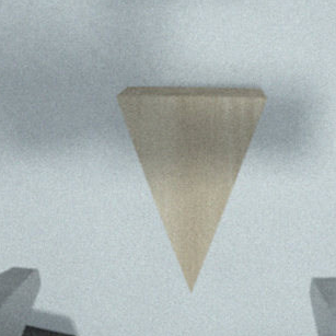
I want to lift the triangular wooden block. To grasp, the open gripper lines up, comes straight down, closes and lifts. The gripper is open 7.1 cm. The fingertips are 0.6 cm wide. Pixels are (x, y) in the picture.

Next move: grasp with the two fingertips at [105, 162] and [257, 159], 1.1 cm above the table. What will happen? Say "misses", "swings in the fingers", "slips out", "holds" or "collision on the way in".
holds
